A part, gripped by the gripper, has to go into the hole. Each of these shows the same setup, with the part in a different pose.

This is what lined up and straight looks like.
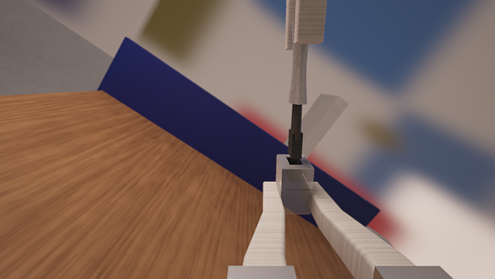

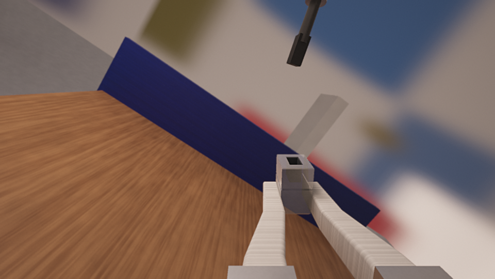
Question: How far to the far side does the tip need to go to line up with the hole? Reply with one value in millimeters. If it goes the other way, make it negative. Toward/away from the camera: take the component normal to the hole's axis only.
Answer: +0.6

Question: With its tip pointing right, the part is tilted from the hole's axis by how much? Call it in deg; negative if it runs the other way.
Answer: -17

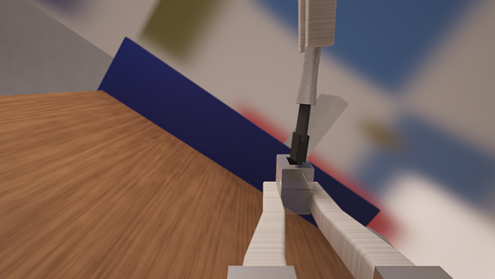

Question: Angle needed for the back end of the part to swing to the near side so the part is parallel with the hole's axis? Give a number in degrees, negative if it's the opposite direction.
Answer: +7

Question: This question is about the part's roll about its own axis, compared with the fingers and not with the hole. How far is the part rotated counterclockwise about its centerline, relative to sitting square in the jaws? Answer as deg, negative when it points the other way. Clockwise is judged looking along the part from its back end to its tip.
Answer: +9

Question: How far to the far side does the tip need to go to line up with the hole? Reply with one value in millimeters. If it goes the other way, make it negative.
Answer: +4.5

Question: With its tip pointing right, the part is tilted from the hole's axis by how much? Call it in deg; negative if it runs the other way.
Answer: -5

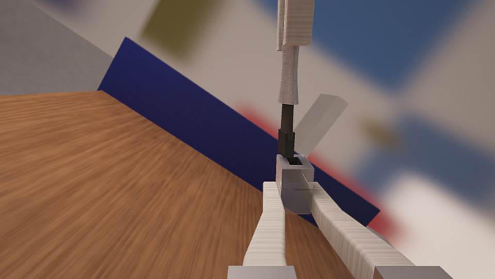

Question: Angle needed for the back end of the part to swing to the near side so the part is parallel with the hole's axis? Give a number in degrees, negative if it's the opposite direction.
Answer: 0

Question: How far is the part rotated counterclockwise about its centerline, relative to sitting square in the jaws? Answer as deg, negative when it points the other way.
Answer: +12

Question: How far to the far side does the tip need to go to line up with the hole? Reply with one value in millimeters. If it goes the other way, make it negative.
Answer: -1.5

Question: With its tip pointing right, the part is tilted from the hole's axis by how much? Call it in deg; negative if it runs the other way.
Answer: 0

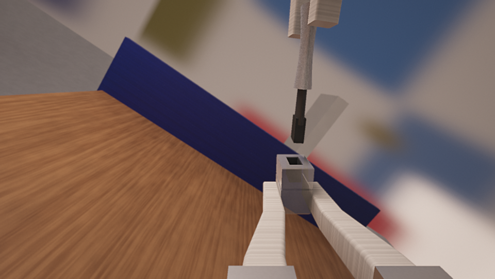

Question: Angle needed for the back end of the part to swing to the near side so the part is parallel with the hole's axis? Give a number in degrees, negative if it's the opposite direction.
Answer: -2

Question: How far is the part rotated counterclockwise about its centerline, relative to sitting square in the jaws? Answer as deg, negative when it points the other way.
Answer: -13

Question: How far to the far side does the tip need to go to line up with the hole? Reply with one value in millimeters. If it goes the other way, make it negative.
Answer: -4.9

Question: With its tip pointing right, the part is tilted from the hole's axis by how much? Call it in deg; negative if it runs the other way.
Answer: -2

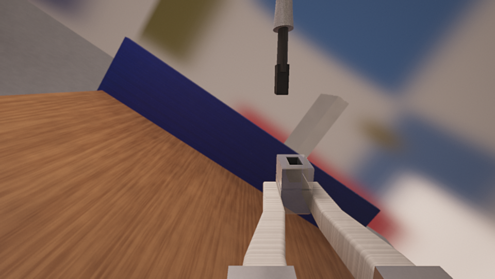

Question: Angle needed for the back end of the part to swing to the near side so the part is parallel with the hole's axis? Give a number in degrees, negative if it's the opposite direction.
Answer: 0

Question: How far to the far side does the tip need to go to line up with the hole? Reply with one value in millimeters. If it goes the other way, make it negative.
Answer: +6.9

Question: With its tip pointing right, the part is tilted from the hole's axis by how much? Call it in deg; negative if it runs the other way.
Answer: 0
